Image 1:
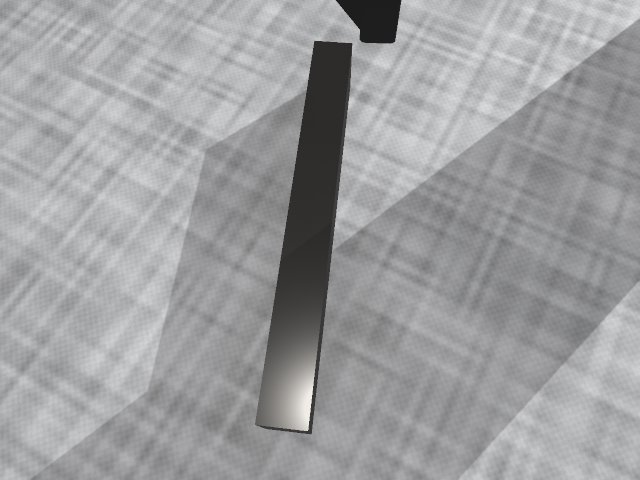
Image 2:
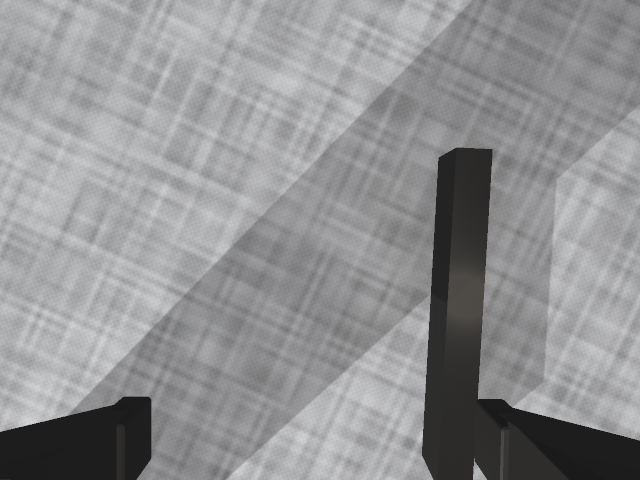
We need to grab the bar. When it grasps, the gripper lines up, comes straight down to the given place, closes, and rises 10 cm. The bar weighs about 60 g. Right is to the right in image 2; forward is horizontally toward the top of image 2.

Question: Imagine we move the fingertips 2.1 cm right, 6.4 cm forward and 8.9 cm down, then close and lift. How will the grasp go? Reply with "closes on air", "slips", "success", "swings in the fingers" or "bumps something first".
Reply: bumps something first

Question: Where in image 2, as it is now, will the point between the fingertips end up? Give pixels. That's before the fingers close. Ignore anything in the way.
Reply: [358, 211]

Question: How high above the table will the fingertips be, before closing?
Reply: 0.7 cm
